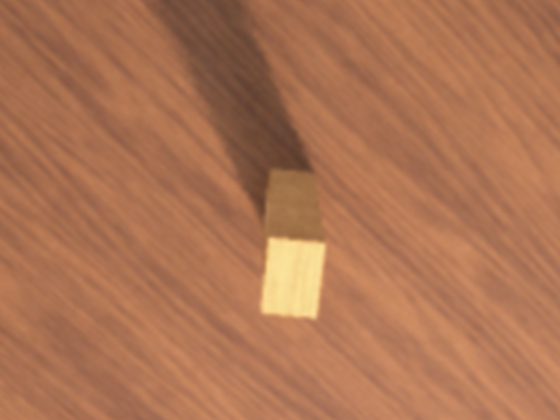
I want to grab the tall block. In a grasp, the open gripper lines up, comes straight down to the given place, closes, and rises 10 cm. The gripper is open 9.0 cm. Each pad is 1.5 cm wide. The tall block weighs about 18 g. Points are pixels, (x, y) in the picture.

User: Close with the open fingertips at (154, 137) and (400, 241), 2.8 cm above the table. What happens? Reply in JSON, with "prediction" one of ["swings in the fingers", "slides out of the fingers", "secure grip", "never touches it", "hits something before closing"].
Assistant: {"prediction": "secure grip"}
